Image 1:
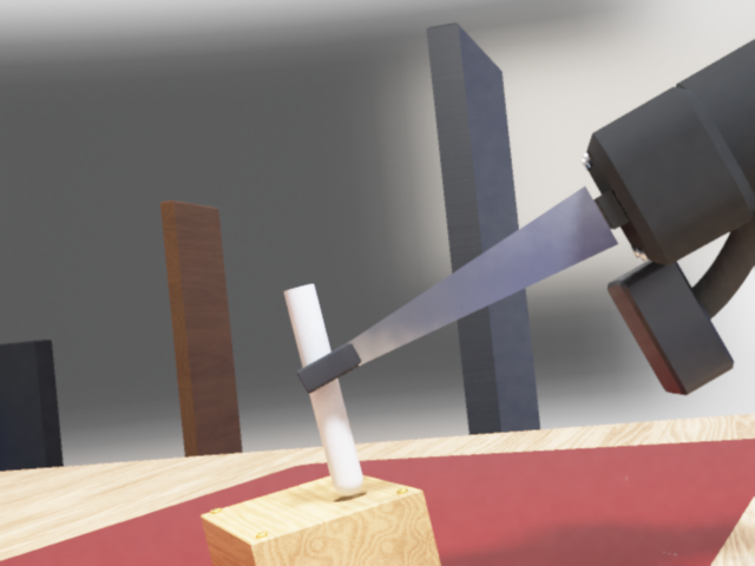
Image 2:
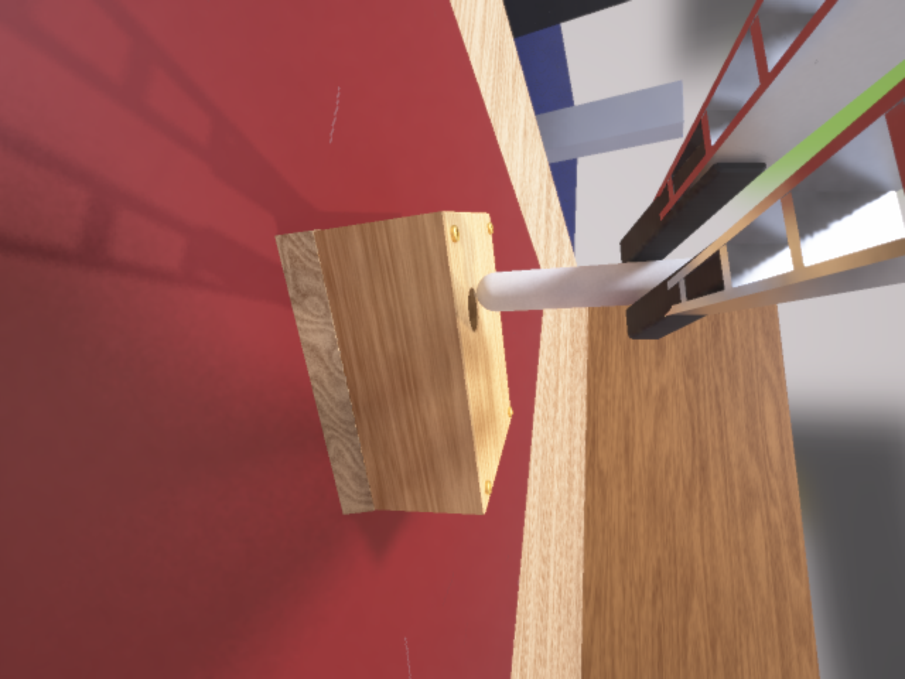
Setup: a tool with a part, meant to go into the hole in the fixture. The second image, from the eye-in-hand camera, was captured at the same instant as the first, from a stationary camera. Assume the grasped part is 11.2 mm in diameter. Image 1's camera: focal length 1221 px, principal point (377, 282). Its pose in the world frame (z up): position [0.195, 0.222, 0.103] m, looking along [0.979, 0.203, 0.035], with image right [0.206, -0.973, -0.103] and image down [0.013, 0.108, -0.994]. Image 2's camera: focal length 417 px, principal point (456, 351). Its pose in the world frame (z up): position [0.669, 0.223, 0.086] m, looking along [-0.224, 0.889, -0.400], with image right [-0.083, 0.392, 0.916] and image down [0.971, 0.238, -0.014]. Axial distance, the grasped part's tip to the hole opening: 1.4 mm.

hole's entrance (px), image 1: (350, 496)
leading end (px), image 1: (351, 494)
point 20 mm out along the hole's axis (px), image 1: (337, 443)
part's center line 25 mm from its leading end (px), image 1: (334, 427)
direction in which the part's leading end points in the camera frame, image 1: [0.25, 0.97, -0.02]
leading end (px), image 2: (477, 293)
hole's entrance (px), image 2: (473, 310)
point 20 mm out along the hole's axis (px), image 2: (543, 304)
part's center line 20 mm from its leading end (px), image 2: (547, 289)
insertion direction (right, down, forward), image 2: [-0.96, 0.06, 0.27]
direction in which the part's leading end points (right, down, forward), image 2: [-0.96, 0.02, 0.26]
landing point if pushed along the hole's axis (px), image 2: (472, 293)
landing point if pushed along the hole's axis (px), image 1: (352, 498)

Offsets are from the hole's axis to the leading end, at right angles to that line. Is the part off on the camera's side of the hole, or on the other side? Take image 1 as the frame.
the camera's side

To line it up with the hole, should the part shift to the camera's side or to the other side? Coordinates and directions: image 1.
the other side

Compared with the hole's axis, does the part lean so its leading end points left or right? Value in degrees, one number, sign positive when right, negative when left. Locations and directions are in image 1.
1

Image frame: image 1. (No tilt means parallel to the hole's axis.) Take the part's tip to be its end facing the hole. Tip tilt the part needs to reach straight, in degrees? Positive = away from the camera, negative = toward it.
+2°

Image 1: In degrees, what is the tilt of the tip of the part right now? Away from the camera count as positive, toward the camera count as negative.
-2°

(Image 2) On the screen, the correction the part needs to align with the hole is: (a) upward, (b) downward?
(b) downward

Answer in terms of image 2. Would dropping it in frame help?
Yes
